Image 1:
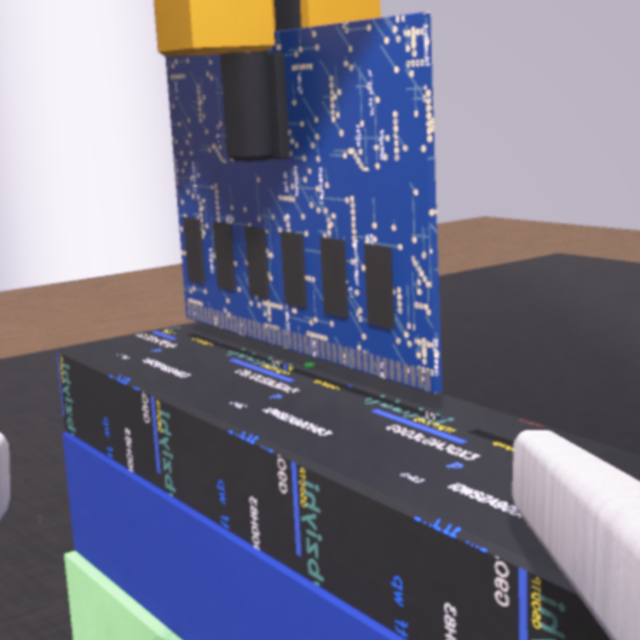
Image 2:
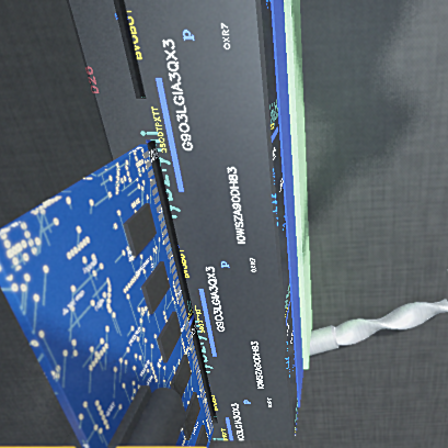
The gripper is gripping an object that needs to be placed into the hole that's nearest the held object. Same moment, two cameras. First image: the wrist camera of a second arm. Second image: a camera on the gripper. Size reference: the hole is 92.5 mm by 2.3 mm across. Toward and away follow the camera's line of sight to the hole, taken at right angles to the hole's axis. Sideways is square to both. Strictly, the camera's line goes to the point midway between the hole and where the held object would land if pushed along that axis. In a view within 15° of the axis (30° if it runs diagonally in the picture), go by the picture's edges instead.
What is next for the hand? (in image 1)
It's lined up and straight, so slide it straight in.
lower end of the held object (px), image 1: (293,349)
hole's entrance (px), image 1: (293,369)
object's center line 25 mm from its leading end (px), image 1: (285,226)
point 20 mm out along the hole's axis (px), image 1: (287,272)
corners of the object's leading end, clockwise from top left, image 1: (190,319), (196,318), (433,390), (426,392)
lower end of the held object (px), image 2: (185,317)
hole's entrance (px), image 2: (189,311)
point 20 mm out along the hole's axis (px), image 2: (170,346)
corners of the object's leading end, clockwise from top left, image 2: (143,155), (149,155), (212,424), (208,424)
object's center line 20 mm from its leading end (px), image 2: (165,355)
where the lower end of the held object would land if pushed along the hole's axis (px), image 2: (188,310)
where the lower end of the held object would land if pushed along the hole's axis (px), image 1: (294,369)
